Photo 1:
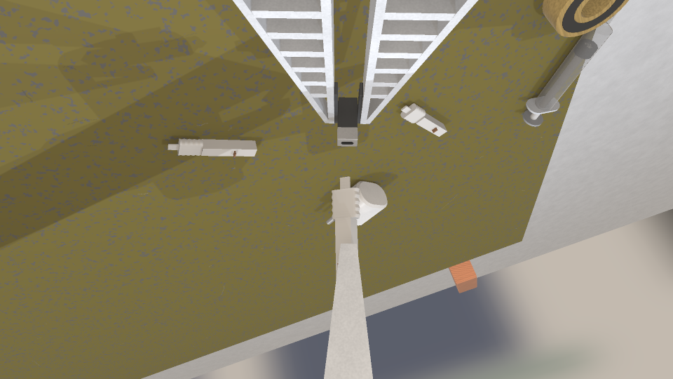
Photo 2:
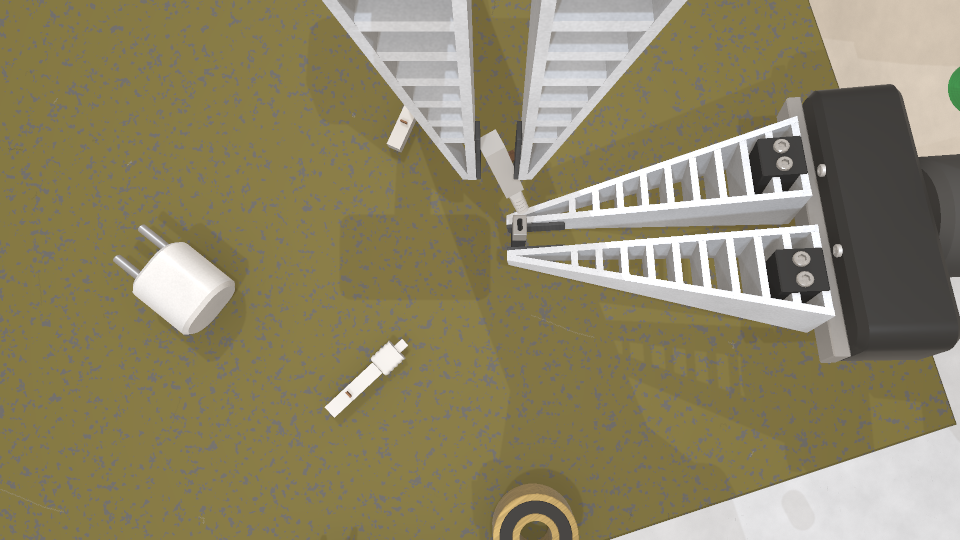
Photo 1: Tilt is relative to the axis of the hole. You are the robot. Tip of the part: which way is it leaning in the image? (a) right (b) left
b
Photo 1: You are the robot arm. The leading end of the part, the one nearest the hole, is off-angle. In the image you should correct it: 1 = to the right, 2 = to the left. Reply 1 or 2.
1
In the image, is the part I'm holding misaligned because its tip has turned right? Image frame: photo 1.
No
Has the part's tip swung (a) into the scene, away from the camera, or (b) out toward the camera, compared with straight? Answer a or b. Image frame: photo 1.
b
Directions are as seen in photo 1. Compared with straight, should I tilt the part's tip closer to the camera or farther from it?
Farther from the camera.
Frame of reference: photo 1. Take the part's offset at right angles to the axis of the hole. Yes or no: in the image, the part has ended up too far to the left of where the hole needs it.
Yes
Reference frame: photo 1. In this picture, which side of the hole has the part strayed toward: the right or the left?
It has strayed toward the left.
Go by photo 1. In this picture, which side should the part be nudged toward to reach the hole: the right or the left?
It should be nudged toward the right.
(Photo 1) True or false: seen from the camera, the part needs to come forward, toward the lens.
True
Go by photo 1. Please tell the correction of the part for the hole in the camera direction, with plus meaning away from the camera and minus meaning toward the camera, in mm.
-0.8 mm
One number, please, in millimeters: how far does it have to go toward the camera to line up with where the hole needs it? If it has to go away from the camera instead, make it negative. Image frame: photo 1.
+0.8 mm
